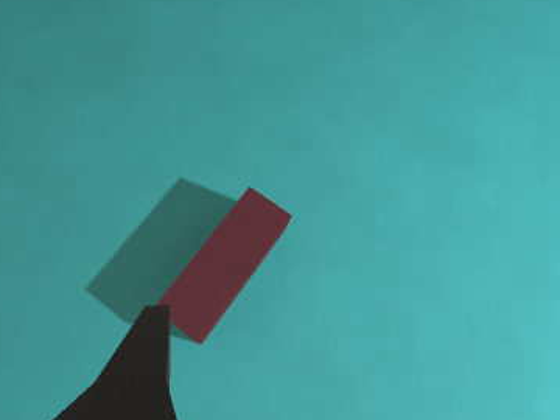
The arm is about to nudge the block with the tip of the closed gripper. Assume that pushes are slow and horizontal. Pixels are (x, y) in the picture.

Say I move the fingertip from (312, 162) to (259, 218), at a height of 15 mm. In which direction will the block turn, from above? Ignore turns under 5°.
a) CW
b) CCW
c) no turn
c
